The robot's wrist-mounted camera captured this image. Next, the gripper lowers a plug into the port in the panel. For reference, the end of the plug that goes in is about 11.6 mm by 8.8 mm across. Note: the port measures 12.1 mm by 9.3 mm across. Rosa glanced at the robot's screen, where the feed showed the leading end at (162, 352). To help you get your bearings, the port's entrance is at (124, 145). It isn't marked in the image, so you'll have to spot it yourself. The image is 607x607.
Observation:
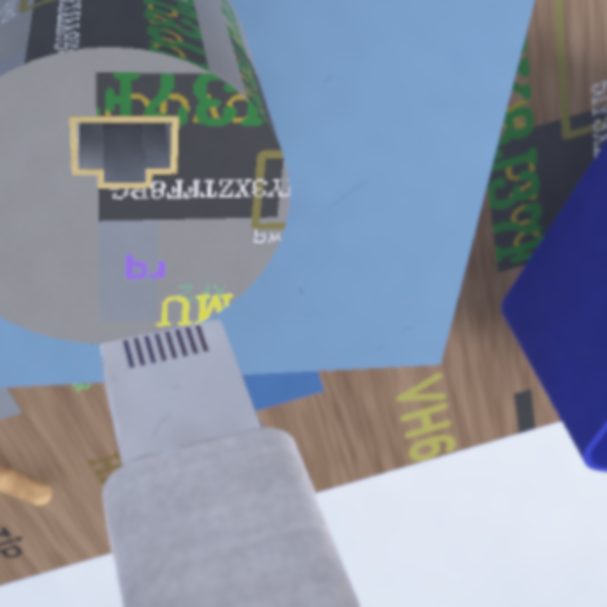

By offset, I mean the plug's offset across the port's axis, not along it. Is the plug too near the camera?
No

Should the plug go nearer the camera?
Yes

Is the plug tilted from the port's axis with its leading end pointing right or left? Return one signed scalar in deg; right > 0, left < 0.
-9

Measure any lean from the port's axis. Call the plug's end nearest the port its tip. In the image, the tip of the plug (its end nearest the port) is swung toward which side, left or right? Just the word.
left

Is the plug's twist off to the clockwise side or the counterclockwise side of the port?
counterclockwise

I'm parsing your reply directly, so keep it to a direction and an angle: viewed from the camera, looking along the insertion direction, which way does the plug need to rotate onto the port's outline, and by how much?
clockwise 4°

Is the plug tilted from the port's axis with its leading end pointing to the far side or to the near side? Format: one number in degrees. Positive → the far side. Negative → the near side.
-4

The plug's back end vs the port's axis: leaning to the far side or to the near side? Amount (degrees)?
4° to the far side
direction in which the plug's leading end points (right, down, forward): [-0.31, -0.58, 0.75]
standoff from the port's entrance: 37 mm
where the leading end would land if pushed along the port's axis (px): (146, 154)
